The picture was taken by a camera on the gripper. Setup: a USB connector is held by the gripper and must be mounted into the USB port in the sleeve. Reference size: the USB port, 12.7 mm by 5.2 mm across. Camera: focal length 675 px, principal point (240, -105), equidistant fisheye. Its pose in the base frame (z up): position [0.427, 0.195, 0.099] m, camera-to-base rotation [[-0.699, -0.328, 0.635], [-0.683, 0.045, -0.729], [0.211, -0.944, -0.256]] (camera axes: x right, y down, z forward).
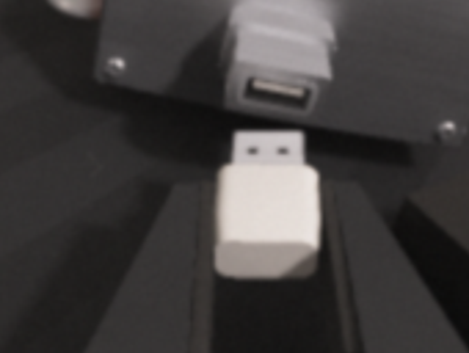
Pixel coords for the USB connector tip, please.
(268, 141)
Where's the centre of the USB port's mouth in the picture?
(277, 93)
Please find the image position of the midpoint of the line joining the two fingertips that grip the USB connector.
(265, 209)
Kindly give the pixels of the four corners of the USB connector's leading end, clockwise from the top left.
(235, 130), (301, 131), (300, 150), (235, 149)
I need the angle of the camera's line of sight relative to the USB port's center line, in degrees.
31°
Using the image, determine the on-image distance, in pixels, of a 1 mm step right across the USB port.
5.2
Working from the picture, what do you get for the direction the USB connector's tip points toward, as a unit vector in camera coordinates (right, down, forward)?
[0.05, -0.29, 0.95]
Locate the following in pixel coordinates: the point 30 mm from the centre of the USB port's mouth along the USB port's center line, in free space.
(278, 193)
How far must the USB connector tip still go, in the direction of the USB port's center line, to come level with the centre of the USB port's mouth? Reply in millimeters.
9.3 mm
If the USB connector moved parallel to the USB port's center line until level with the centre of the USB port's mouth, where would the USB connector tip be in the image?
(268, 113)
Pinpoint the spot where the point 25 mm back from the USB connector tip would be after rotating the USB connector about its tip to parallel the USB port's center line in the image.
(266, 233)
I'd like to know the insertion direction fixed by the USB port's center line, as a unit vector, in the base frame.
[0.67, -0.75, 0.00]
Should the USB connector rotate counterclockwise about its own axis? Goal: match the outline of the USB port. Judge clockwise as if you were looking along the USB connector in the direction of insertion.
No
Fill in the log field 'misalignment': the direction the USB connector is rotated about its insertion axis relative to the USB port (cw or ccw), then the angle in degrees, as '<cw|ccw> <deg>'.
ccw 12
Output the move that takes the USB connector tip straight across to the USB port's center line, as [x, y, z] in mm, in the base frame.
[-0.4, -0.4, 4.9]
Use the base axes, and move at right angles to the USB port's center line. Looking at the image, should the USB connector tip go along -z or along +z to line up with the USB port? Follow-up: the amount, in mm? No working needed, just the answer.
+z, 4.9 mm
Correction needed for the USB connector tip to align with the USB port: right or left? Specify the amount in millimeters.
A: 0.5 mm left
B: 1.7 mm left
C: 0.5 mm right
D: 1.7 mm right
D
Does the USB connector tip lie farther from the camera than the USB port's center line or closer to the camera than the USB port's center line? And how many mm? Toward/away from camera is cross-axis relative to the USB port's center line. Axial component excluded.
Farther, 4.6 mm
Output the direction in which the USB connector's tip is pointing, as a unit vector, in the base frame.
[0.67, -0.74, 0.04]
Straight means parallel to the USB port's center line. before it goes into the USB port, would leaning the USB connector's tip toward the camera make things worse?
yes
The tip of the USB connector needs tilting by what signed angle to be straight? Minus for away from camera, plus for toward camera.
-2°
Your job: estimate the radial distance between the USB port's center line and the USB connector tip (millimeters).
4.9 mm
